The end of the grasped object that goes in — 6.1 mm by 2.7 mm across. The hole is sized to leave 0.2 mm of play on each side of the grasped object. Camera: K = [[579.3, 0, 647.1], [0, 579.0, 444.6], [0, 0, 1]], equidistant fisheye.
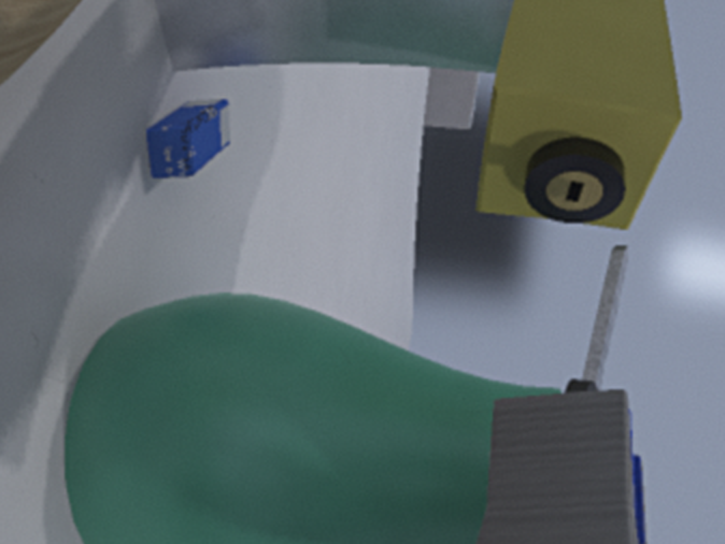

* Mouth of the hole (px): [574, 191]
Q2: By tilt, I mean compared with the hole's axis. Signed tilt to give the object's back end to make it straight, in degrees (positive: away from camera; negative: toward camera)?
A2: -2°
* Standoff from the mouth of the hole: 12.8 mm
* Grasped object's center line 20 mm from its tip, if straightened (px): [624, 328]
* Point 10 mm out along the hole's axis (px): [573, 225]
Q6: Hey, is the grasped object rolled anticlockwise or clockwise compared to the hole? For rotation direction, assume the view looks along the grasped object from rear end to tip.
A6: Anticlockwise
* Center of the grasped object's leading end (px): [622, 247]
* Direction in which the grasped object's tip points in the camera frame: [0.16, -0.94, 0.29]
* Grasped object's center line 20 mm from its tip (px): [603, 329]
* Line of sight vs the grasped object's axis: 54°
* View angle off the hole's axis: 46°
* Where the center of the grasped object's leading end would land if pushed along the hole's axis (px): [620, 203]
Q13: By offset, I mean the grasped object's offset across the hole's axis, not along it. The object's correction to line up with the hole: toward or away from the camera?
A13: Toward
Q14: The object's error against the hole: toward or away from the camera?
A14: Away
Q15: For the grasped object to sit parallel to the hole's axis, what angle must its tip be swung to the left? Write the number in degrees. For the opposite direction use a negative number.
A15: +12
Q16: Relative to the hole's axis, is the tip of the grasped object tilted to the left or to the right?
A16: Right
